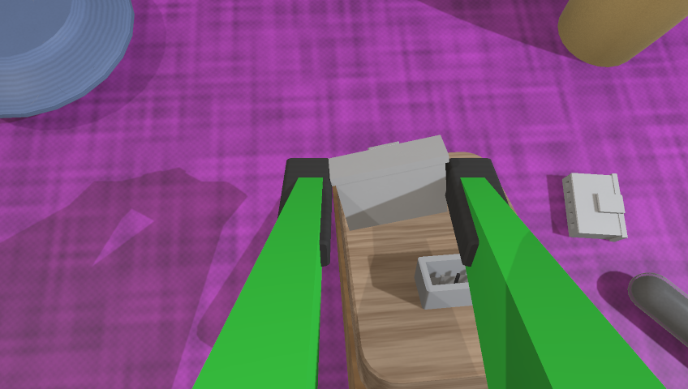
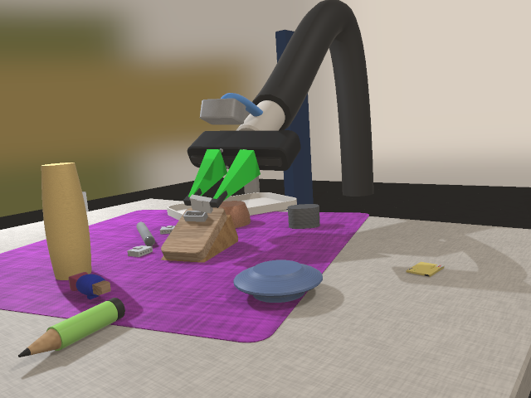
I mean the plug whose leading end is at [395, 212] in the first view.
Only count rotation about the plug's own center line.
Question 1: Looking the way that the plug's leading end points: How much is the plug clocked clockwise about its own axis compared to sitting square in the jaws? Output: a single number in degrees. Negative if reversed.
-5
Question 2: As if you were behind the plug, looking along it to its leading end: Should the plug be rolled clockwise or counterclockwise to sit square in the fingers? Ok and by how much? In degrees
clockwise, 5 degrees
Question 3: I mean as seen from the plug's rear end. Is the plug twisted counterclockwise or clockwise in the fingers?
counterclockwise
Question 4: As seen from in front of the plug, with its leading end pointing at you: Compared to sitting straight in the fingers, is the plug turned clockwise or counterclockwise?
clockwise
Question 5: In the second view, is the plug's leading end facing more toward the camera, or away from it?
away
